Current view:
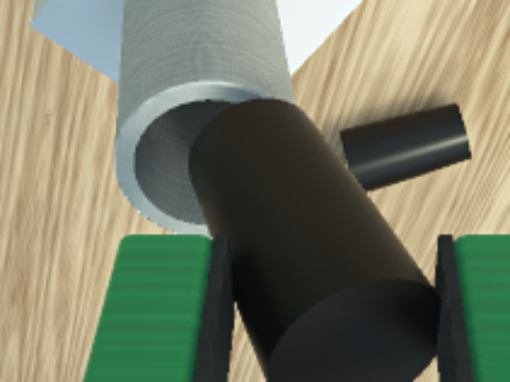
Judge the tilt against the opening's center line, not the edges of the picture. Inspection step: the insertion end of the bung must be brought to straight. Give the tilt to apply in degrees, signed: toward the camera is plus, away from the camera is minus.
-3°
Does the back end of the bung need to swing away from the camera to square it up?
No
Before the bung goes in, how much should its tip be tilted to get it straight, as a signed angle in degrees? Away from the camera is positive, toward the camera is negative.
+3°
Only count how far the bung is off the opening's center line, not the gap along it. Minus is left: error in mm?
6.8 mm
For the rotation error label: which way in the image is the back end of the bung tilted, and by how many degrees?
Right, 14°
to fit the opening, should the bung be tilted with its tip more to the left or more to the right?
right
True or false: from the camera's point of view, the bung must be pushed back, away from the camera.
True
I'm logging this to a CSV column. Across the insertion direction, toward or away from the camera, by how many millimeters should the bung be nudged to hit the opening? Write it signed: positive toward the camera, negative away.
-3.9
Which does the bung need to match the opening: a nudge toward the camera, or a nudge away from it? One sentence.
It needs a nudge away from the camera.
